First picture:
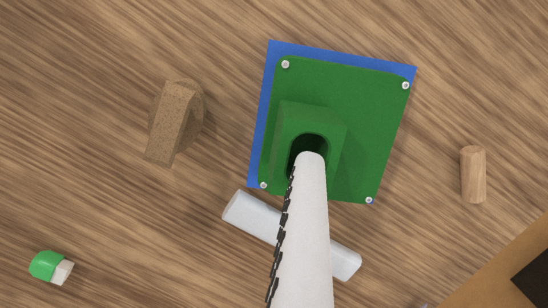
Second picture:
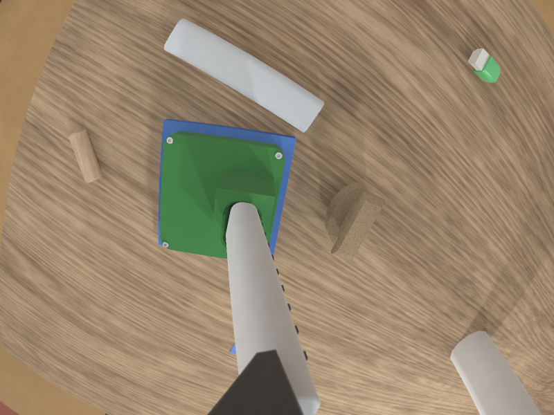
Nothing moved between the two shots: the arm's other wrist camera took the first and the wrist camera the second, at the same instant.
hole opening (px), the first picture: (307, 162)
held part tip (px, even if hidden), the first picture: (306, 174)
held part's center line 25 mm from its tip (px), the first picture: (304, 194)
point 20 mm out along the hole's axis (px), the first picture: (311, 176)
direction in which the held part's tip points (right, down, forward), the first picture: [0.12, -0.36, 0.93]
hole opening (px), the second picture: (240, 228)
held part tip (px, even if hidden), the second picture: (241, 224)
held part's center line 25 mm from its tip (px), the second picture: (244, 243)
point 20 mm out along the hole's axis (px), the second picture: (238, 242)
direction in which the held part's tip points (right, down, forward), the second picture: [-0.18, -0.38, 0.91]
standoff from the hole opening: 5.8 mm
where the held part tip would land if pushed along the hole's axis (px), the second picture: (242, 220)
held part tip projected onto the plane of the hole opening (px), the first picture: (304, 170)

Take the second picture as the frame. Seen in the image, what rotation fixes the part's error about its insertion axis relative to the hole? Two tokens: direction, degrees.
anticlockwise 4.3

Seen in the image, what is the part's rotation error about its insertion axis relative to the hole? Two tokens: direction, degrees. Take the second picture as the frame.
clockwise 4.3

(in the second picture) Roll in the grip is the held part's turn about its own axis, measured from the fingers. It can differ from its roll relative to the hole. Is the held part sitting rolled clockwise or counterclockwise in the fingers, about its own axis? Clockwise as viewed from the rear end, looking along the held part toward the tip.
clockwise

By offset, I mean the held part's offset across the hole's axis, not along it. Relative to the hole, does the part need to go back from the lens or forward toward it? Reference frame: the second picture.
Back from the lens, 5.7 mm.

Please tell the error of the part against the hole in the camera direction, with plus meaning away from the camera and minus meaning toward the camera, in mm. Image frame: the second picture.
-5.7 mm

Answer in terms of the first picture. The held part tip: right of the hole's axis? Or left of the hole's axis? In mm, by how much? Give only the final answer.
2.8 mm left

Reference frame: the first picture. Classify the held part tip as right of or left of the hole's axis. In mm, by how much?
2.8 mm left
